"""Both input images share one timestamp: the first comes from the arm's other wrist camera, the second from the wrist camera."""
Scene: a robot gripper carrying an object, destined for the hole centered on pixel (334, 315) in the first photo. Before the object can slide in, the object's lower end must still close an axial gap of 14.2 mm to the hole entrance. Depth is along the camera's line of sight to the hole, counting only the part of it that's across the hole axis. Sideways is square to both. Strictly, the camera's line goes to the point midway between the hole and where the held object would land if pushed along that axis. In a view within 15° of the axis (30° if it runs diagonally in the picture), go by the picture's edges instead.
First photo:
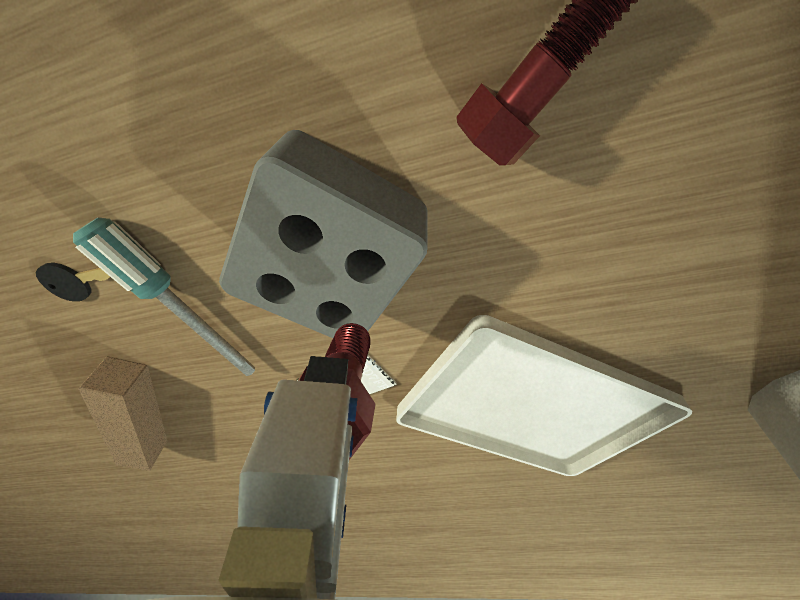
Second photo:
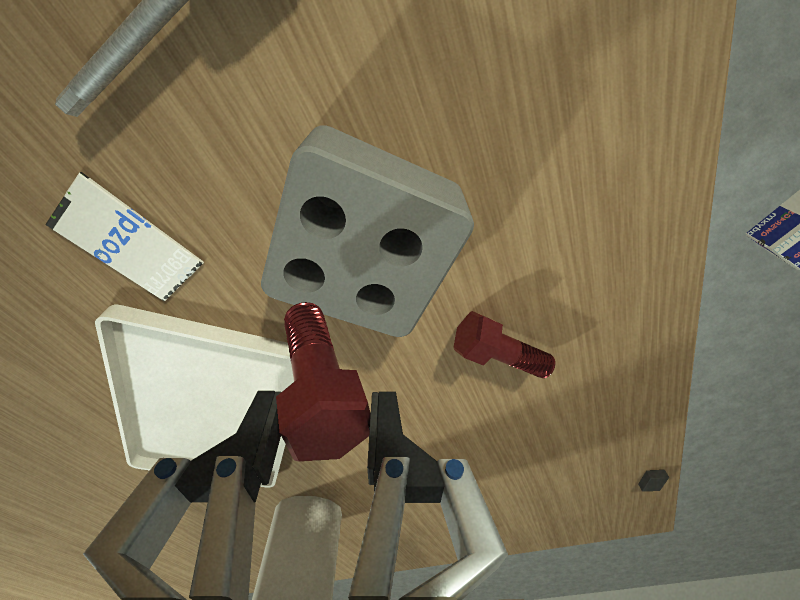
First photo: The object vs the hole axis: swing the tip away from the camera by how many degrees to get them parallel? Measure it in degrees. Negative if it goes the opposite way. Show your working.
If it were straight, the object would be seen about 48° from end-on
It's seen about 29° from end-on
Its back end leans 48 - 29 = 19° towards the camera, so its tip points away from the camera
Answer: -19
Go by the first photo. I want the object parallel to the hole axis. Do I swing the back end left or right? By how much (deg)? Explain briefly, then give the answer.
Tip at (353,338)
10 mm back along its center line: (349,350)
If it were straight, that would be at (349,356)
The difference has a component of 1.9 px left
At about 2.45 px/mm, that's 1.9 / 2.45 = 0.8 mm
Its back end leans asin(0.8 / 10) = 5° that way, so its tip points right
Answer: 5 degrees right
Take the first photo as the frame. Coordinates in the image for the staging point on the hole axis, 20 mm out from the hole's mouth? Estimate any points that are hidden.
(325,347)
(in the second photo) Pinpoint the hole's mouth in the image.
(304,276)
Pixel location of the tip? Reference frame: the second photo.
(303,317)
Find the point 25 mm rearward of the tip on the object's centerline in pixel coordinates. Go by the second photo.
(313,358)
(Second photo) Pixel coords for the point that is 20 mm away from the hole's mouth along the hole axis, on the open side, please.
(293,305)
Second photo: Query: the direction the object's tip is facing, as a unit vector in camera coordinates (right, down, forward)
[-0.34, -0.55, 0.76]
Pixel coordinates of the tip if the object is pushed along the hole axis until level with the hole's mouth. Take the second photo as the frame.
(310,296)
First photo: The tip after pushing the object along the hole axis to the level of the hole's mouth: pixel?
(357,316)
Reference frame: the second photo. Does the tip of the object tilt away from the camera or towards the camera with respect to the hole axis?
away
